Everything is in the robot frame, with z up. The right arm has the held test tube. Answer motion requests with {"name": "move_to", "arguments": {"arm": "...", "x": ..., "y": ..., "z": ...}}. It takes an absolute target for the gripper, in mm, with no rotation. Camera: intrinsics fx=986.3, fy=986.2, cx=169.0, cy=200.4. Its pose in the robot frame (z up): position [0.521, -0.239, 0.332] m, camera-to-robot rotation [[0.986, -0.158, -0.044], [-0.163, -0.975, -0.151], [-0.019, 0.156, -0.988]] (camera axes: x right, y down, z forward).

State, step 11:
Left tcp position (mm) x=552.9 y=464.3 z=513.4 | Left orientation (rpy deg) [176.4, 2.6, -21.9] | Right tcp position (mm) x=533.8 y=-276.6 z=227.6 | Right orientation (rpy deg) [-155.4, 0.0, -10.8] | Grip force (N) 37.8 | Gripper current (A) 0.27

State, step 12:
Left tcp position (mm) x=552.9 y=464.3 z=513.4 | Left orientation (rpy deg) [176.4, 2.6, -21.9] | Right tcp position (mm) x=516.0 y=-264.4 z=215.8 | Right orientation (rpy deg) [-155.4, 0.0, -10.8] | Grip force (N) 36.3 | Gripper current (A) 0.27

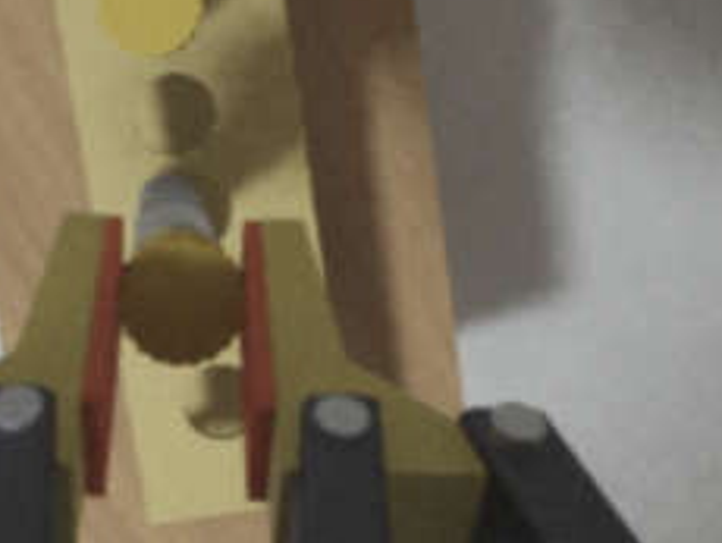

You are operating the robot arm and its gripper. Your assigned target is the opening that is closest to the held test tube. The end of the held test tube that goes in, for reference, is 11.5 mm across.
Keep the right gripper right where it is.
{"name": "move_to", "arguments": {"arm": "right", "x": 516.0, "y": -264.4, "z": 215.8}}

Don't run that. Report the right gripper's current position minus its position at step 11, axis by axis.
x=-17.8 y=12.2 z=-11.8

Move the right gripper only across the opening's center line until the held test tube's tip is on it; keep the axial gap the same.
{"name": "move_to", "arguments": {"arm": "right", "x": 519.6, "y": -266.9, "z": 215.8}}

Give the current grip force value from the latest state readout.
36.3 N
